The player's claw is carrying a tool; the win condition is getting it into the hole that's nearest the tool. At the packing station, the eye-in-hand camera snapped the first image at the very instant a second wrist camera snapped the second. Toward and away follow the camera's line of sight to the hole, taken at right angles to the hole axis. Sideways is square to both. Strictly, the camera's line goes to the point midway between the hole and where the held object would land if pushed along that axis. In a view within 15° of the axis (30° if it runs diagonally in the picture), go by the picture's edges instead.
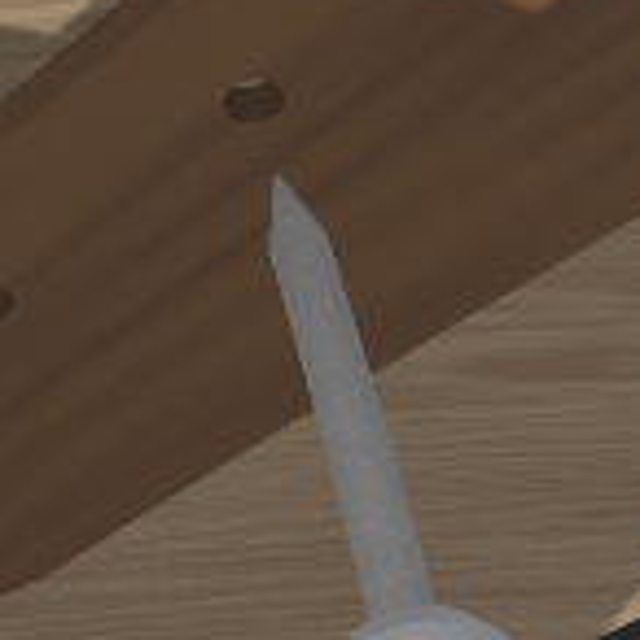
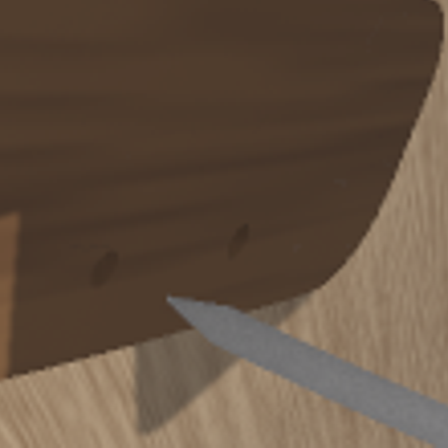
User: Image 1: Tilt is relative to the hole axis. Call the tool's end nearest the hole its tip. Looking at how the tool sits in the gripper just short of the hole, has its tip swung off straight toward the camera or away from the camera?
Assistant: Its tip has swung 3° toward the camera.
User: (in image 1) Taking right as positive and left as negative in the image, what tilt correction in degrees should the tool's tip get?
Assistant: 4°
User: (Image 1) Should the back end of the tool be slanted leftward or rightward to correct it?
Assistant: It should be slanted leftward.
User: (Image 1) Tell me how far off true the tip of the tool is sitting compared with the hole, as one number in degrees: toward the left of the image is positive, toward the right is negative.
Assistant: 4°
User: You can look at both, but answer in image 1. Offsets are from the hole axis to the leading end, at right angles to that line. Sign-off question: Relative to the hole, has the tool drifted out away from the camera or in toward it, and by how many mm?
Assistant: Out away from the camera, 1 mm
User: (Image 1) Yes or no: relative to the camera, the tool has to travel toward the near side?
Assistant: Yes
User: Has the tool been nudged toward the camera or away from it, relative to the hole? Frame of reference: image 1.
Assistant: Away from it
